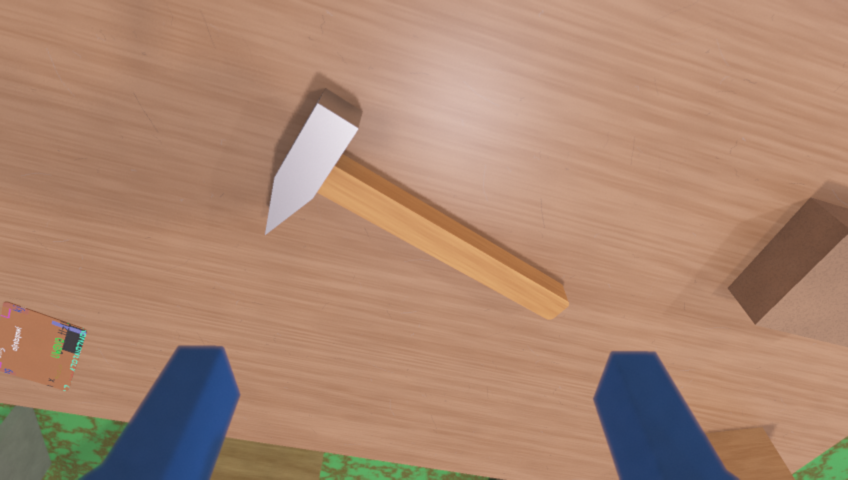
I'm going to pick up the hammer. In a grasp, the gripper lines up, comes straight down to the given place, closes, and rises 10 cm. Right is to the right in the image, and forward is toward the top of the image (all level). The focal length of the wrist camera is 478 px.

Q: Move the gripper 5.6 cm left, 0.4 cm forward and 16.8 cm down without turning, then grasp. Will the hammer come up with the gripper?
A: No.

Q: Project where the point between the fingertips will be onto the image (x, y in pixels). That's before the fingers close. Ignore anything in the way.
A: (304, 81)

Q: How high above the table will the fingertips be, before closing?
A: 0.9 cm

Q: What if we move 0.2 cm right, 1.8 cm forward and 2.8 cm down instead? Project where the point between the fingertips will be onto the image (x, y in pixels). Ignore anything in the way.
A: (427, 224)

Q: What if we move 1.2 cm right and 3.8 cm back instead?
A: (468, 471)
